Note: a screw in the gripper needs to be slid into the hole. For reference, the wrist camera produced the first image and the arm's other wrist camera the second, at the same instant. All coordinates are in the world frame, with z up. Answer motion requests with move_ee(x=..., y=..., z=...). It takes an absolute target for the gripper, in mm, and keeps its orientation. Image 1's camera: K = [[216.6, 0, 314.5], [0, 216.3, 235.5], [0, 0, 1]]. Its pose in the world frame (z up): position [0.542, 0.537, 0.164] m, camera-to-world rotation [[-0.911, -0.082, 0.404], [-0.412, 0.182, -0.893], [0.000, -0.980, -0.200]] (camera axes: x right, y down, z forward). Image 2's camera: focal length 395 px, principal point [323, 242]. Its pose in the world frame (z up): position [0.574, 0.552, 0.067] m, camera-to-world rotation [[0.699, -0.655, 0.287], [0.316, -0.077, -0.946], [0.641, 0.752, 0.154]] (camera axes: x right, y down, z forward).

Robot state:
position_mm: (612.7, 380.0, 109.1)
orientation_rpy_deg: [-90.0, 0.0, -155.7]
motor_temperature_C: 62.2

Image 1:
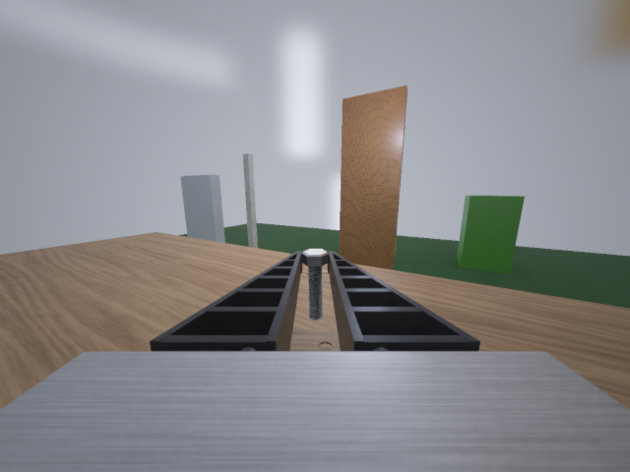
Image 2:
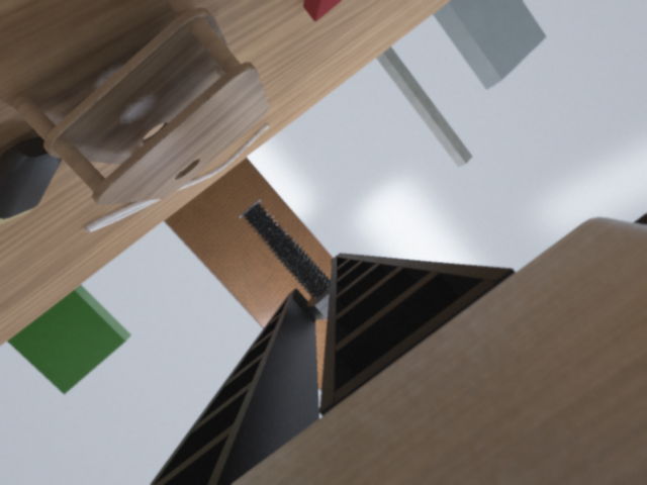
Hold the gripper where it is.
move_ee(x=612.7, y=380.0, z=109.1)
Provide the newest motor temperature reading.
62.2 C
